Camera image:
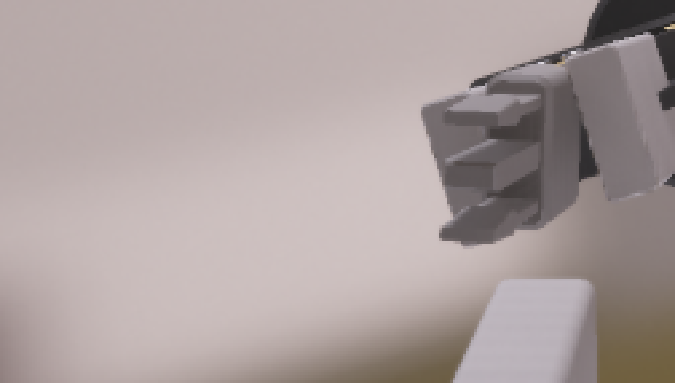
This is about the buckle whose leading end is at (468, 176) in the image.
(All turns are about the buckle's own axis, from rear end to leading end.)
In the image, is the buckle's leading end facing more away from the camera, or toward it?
toward

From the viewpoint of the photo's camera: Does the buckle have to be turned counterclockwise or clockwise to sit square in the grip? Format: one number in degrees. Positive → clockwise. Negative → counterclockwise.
-20

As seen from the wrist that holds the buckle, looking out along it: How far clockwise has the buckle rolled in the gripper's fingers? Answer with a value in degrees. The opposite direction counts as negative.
-20
